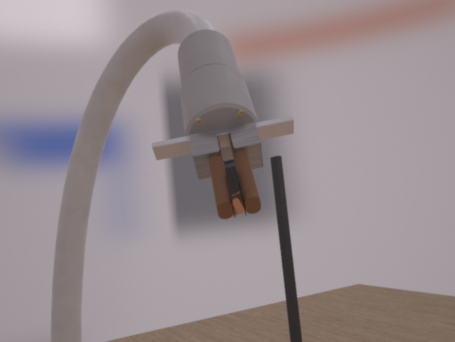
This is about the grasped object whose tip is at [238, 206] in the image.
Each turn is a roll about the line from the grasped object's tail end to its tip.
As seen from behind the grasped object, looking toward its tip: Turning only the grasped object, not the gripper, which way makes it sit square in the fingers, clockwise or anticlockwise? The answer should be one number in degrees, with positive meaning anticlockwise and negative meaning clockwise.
+18
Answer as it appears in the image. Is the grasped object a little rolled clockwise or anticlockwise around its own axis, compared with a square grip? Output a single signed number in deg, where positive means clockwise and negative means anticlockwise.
-18
